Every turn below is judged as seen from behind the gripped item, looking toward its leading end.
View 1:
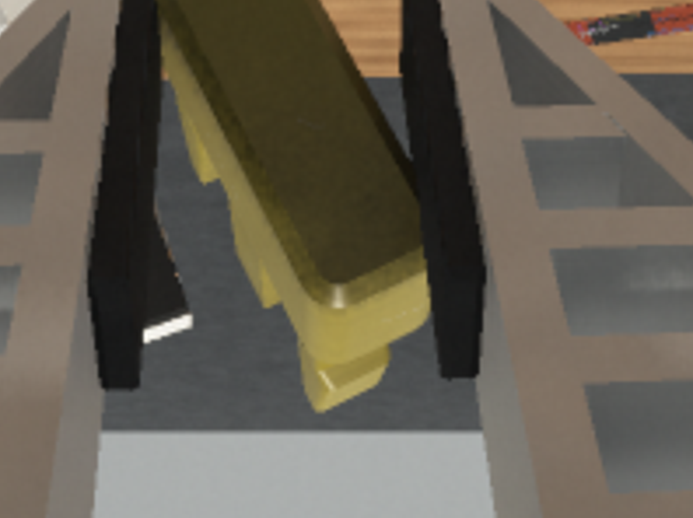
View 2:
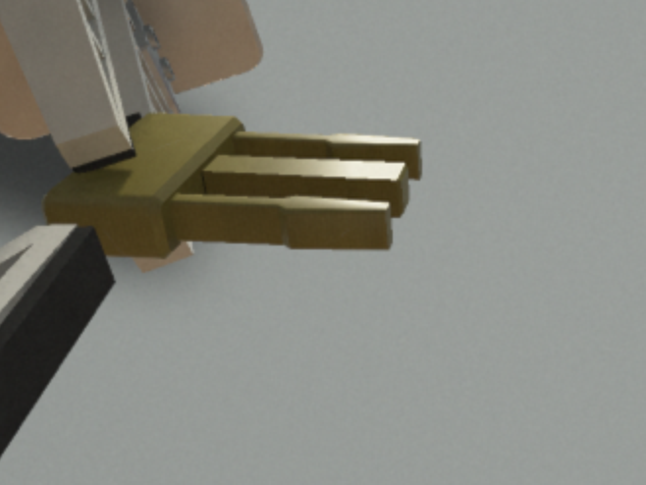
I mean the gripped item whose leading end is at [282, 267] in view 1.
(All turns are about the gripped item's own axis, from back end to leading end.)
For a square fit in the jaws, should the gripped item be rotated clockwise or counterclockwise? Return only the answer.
clockwise
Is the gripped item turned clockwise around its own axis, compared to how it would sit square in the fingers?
no
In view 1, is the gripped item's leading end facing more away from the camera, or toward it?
away
